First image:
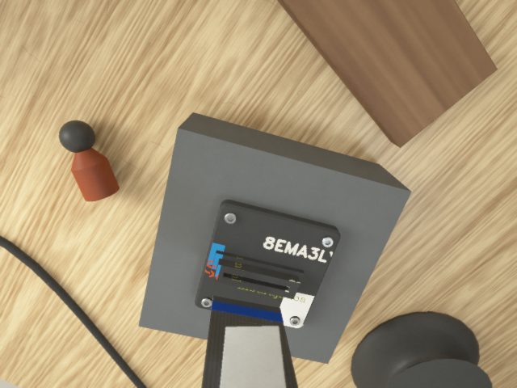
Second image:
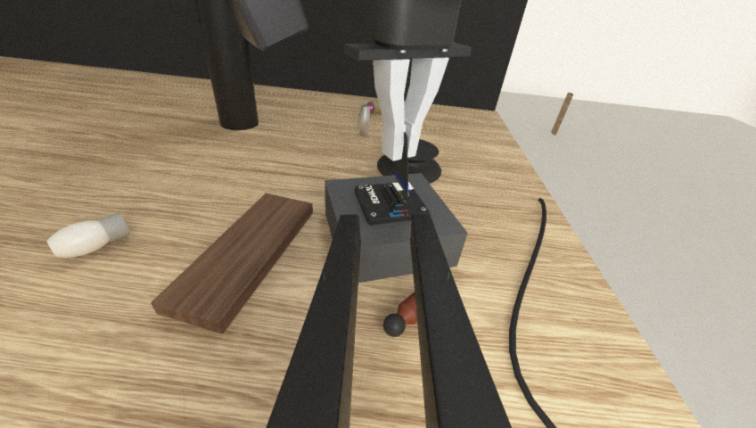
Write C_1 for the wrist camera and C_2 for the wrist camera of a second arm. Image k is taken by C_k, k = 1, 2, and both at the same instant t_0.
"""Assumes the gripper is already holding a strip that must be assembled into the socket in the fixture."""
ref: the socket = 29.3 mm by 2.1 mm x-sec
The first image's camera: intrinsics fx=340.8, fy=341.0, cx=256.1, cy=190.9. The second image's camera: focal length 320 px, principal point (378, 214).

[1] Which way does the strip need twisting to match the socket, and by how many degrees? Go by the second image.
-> Clockwise, 2°

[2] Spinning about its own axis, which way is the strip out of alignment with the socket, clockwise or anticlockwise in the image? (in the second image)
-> It's out anticlockwise.

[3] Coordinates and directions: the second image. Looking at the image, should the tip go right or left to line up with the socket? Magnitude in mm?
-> Left, 5.9 mm

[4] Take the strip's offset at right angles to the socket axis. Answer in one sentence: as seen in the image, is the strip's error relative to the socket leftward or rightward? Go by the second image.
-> Its error is rightward.

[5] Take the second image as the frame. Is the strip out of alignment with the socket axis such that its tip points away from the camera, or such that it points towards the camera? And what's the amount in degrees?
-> Away, 4 degrees

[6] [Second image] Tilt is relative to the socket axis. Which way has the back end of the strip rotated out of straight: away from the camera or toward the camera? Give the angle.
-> Toward the camera, 4°

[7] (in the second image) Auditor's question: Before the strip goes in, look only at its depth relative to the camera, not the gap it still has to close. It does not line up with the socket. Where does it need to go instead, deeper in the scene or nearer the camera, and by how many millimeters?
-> Deeper in the scene, 0.7 mm

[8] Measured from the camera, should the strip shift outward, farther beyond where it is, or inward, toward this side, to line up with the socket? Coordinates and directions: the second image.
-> Outward

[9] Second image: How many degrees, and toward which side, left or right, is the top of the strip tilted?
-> 9 degrees, left

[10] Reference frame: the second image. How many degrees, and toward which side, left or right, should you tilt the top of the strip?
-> 9 degrees, right

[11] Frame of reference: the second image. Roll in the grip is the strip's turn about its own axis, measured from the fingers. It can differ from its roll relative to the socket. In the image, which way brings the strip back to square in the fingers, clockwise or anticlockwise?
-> anticlockwise

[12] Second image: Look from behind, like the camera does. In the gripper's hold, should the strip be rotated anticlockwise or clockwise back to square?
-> It should be rotated anticlockwise by 14 degrees.

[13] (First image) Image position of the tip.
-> (246, 302)

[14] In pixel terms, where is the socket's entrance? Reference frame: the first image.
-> (256, 282)

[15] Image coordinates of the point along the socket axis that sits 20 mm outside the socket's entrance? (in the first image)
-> (257, 315)

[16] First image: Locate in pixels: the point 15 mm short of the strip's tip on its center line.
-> (248, 324)

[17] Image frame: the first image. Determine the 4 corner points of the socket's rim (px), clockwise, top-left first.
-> (224, 273), (290, 287), (288, 291), (223, 277)

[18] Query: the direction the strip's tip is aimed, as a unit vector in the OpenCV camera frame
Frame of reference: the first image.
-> [-0.06, -0.22, 0.97]

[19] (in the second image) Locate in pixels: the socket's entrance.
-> (394, 193)

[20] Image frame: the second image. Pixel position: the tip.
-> (401, 187)

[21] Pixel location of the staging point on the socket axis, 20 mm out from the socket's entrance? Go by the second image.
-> (396, 173)

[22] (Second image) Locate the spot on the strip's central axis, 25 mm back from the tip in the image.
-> (401, 162)

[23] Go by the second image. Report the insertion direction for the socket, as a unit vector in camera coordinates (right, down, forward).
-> [-0.08, 0.80, 0.59]

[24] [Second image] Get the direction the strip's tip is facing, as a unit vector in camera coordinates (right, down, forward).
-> [0.08, 0.77, 0.63]

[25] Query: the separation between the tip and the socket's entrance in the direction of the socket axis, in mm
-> 8.0 mm

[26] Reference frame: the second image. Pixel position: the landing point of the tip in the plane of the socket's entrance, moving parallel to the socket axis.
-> (400, 195)

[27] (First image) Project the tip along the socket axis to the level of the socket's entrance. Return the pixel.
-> (246, 290)

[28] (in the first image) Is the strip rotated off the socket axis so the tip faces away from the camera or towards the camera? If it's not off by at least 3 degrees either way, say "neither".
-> Away

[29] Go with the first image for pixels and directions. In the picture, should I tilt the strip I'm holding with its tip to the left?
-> No

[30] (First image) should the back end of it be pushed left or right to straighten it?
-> left
